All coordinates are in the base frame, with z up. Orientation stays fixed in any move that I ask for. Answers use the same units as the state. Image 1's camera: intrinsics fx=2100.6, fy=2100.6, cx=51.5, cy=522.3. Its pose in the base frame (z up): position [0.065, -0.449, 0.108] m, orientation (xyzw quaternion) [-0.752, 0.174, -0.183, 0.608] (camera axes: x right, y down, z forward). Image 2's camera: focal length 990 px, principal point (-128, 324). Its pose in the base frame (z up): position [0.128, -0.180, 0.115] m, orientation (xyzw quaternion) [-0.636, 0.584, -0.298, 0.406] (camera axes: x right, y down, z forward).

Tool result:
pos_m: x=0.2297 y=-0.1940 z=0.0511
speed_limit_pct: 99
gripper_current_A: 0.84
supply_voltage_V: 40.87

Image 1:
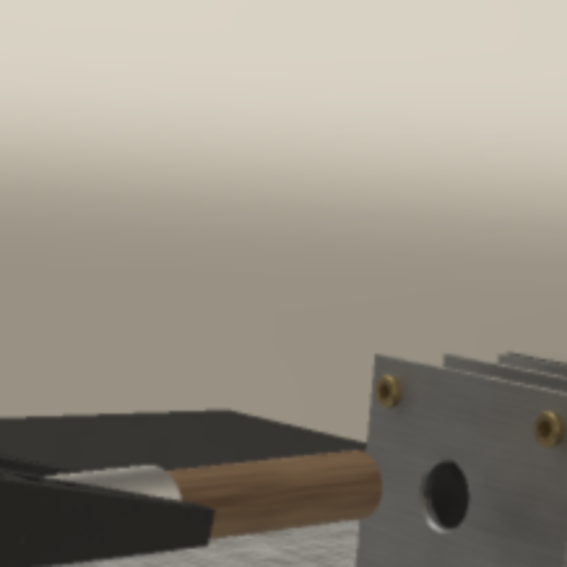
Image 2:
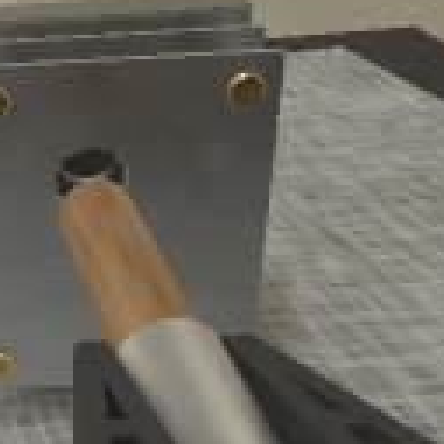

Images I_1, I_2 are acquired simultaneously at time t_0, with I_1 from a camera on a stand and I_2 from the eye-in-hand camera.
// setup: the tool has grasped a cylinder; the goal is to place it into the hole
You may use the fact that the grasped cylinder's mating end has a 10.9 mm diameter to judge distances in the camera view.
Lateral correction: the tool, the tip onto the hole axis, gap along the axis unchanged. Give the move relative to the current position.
x=0.0000 y=-0.0004 z=-0.0023
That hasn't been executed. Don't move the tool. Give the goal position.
x=0.2297 y=-0.1940 z=0.0511
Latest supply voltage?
40.87 V
